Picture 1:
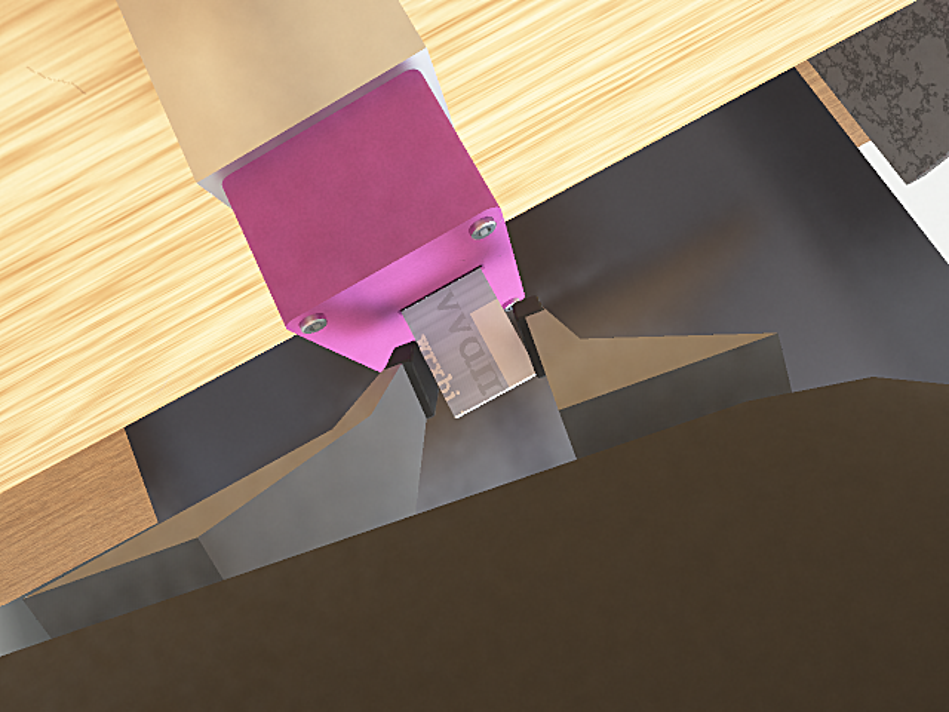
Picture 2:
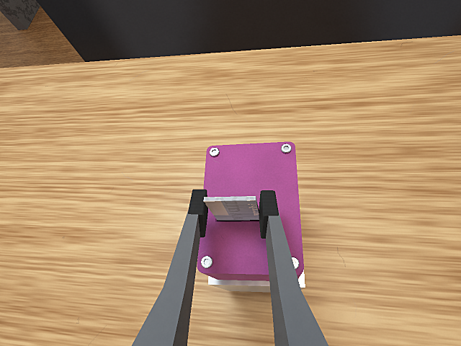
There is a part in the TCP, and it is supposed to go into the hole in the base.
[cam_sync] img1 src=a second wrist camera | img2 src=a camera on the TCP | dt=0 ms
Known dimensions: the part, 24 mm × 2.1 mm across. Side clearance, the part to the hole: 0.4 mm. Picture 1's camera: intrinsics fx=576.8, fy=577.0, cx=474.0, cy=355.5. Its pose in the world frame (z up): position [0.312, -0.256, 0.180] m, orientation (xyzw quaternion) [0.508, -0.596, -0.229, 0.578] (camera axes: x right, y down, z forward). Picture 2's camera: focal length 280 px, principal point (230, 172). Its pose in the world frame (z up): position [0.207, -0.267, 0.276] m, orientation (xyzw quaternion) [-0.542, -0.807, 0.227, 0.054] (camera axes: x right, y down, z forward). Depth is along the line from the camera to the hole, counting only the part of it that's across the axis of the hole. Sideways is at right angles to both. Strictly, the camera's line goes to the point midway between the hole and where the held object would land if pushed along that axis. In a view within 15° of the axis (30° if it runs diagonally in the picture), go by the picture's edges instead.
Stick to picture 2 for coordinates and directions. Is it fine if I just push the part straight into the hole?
Yes. It's lined up and straight, so push it straight in.
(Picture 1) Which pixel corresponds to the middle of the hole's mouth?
(441, 289)
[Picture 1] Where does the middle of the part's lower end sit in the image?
(441, 290)
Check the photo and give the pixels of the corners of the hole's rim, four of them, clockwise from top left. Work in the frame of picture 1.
(399, 311), (481, 265), (483, 268), (402, 313)
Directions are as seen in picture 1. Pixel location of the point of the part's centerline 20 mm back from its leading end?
(475, 355)
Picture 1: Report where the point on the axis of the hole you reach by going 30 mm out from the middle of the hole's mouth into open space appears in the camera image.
(493, 388)
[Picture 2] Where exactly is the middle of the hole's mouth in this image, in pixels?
(238, 218)
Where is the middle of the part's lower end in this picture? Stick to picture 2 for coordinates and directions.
(238, 218)
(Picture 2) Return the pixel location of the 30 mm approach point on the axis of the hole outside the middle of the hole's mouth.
(229, 200)
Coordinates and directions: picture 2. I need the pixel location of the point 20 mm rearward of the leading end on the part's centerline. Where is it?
(233, 207)
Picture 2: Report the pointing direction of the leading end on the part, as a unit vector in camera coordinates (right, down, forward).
[0.16, 0.42, 0.89]
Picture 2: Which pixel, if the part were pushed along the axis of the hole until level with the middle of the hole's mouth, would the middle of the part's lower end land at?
(238, 218)
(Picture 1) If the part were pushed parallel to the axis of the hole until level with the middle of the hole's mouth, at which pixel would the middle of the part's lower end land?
(440, 290)
